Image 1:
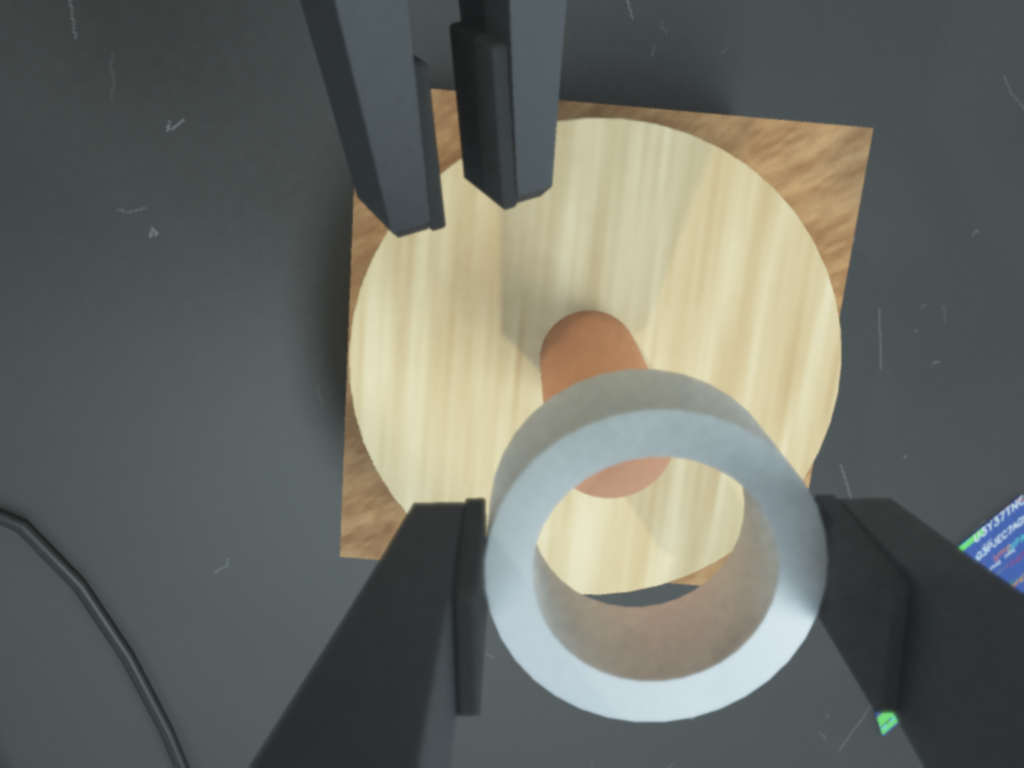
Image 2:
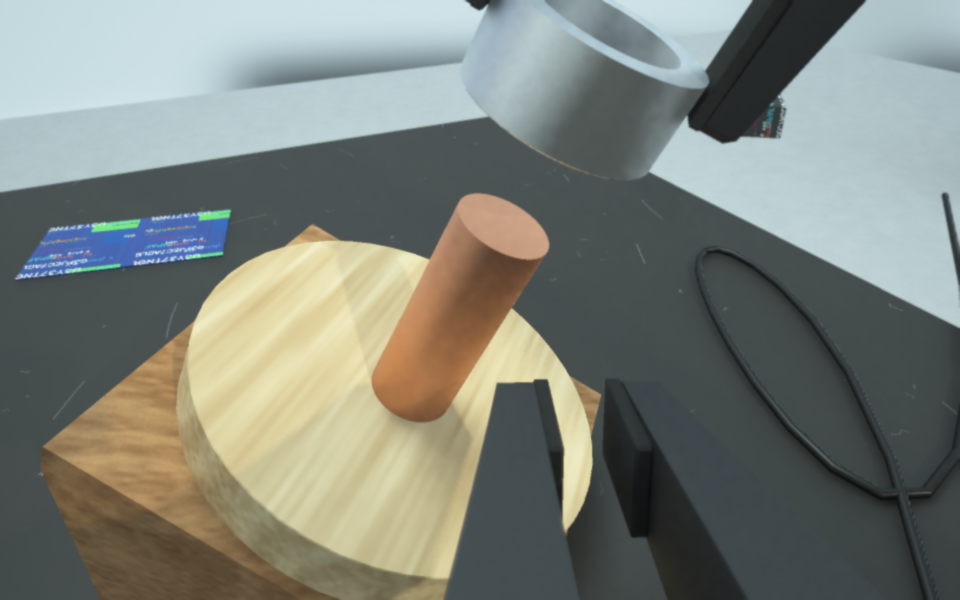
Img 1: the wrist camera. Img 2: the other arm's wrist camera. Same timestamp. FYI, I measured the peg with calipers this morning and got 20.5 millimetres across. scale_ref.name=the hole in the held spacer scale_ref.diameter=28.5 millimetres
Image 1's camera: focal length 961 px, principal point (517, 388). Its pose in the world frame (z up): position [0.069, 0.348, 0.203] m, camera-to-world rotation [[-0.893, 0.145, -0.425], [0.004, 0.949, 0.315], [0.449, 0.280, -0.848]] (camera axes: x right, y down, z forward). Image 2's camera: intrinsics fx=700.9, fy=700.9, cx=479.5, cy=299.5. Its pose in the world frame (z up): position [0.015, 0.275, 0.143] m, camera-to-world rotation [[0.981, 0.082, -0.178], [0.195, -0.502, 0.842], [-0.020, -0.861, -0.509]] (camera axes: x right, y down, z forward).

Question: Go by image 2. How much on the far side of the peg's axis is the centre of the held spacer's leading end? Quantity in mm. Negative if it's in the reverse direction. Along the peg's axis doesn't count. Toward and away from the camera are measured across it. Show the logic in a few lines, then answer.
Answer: Image 2: leading end at (557, 115), peg at (504, 225)
Image 1: leading end at (637, 511), peg at (610, 438)
Let g be the gap along the axis, d the offset away from image 2's camera, and s the offset to the right in image 2
s ≈ -1.5 mm
In image 2 it looks 22.4 mm out along the axis: 0.88 g + 0.48 d = 22.4
In image 1 it looks 10.3 mm out along the axis: 0.33 g + 0.89 d - 0.31 s = 10.3
Solving: g = 24.4 mm, d = 2.0 mm
Final answer: 2.0
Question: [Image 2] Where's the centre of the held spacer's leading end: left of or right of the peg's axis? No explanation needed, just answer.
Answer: left
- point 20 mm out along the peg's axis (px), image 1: (623, 484)
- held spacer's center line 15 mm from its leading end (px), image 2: (598, 40)
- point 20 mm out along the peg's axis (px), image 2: (551, 142)
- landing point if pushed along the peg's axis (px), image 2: (499, 217)
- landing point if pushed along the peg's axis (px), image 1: (619, 450)
